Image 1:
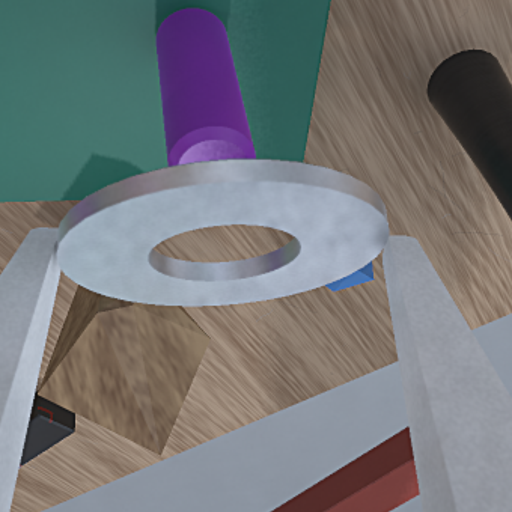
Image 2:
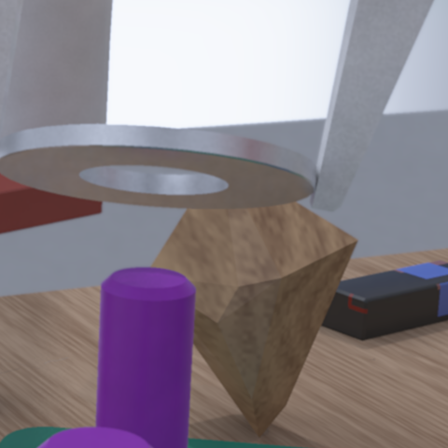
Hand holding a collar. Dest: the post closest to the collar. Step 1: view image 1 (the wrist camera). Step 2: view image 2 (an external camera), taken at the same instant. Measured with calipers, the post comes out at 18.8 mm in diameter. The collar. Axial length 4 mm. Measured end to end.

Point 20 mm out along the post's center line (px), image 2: (153, 178)
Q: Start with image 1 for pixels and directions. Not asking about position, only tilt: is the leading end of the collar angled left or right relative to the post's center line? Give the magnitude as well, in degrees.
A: Right, 4.5 deg
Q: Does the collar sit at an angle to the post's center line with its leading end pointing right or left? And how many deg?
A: Right, 4.5 deg
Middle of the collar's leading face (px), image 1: (223, 235)
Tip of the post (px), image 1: (213, 168)
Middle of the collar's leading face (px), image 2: (153, 180)
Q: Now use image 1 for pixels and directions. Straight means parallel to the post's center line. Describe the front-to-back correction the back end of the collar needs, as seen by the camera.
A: Leaning toward the camera
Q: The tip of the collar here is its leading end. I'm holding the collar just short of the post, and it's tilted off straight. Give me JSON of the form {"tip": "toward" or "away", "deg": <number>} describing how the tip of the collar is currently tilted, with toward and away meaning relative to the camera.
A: {"tip": "toward", "deg": 22.9}
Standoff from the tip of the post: 19.3 mm
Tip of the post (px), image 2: (148, 277)
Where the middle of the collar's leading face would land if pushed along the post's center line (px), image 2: (149, 275)
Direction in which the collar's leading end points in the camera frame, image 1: [-0.08, -0.90, 0.43]
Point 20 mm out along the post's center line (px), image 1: (224, 233)
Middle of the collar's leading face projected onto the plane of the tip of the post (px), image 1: (212, 172)
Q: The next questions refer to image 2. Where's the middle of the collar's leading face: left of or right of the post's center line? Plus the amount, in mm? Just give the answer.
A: Right, 0.1 mm
